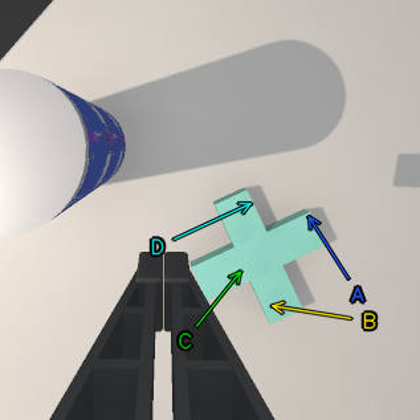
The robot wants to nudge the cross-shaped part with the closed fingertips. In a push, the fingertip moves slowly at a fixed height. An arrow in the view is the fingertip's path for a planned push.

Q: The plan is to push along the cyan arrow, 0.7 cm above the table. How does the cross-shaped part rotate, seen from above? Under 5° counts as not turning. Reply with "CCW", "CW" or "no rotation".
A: CW
